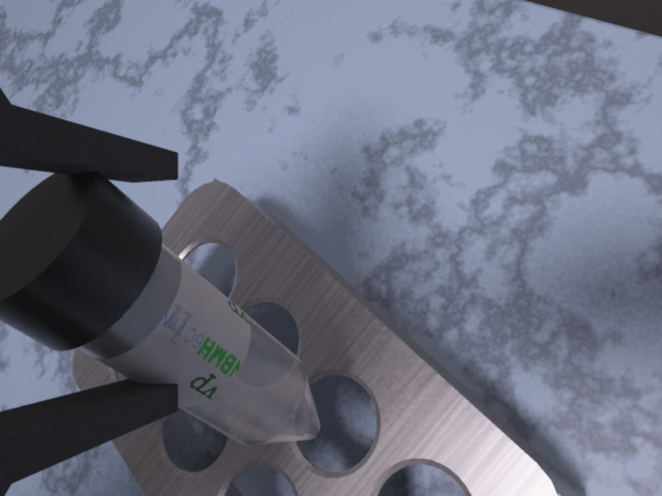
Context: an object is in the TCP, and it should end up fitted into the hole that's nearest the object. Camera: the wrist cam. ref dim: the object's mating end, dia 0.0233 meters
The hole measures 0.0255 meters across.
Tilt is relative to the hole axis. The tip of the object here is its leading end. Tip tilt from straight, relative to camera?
6° toward the camera.

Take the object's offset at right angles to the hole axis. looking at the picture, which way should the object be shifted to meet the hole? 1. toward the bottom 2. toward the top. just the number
2

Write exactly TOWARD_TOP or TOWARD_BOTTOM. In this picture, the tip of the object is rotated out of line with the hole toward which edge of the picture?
TOWARD_BOTTOM

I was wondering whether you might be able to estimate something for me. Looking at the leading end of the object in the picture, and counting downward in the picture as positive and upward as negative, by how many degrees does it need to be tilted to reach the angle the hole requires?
-19°
